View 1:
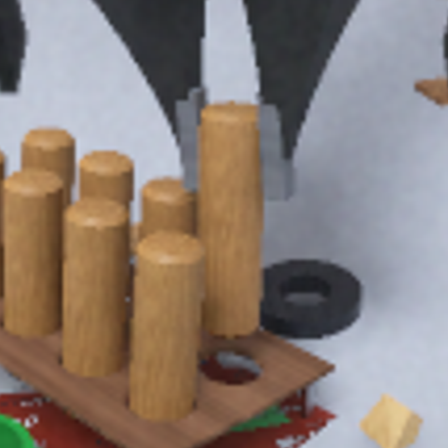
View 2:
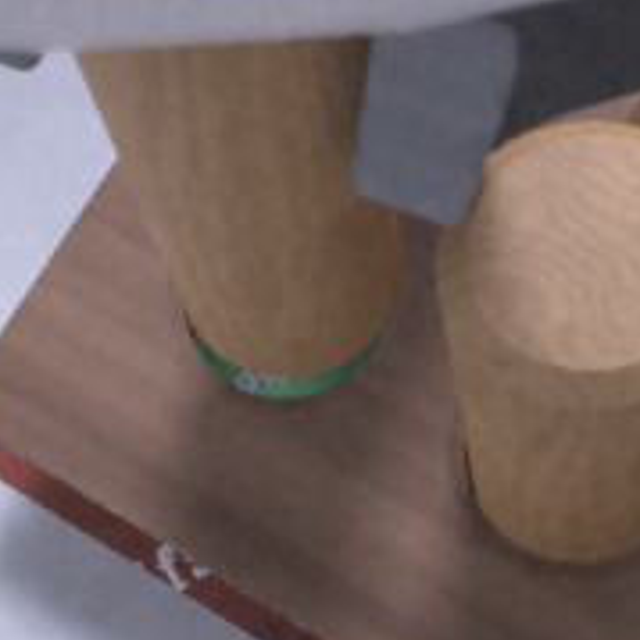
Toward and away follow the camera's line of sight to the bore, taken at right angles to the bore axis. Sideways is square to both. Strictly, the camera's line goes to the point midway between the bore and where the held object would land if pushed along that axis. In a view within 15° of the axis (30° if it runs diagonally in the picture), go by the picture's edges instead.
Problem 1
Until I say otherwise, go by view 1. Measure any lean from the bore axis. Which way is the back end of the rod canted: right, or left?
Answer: It's canted left.
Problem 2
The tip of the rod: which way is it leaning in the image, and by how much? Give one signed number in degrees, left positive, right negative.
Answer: -4.0°
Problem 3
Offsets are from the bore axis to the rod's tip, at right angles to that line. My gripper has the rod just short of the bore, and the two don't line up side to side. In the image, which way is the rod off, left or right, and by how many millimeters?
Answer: Left, 1.8 mm
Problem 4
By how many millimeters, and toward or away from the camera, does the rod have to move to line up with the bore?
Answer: 3.2 mm toward the camera.
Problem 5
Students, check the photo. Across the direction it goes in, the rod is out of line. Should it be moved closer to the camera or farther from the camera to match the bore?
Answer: Closer
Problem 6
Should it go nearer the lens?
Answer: Yes
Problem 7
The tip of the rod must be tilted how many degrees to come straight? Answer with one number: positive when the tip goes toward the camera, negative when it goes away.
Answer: -2.0°
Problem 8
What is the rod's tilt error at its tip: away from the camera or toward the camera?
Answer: The tip is off by 2.0° toward the camera.
